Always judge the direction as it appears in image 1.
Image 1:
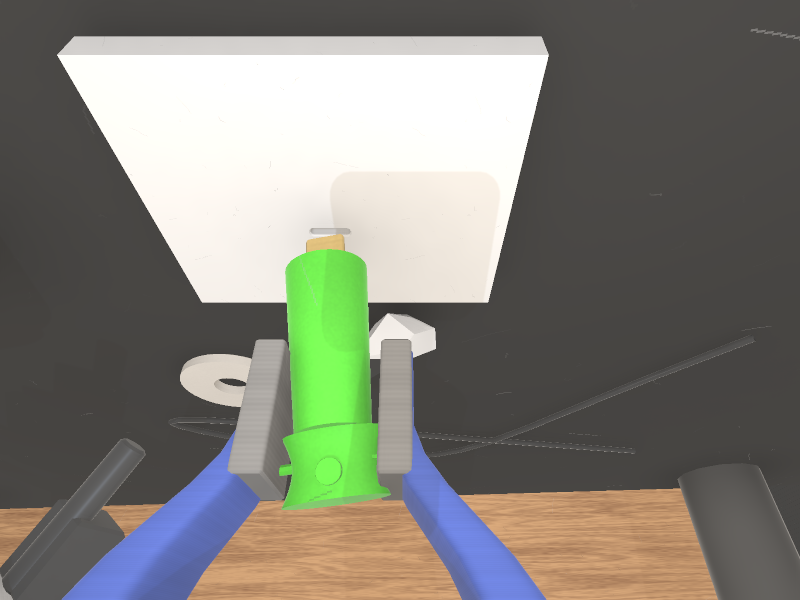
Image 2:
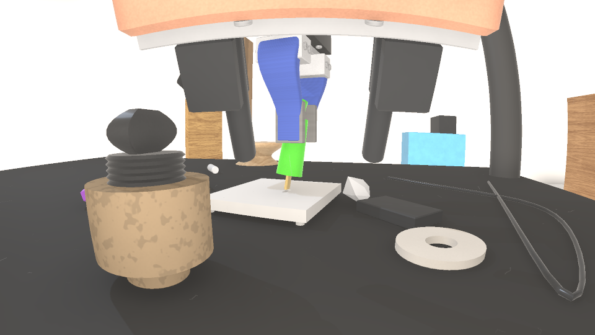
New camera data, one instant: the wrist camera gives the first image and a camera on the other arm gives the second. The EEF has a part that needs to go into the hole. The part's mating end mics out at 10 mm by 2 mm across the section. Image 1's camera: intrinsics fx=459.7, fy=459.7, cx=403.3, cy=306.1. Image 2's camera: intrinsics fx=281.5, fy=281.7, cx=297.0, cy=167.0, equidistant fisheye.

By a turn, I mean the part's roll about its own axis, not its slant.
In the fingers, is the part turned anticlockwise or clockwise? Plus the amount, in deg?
Anticlockwise, 7 deg
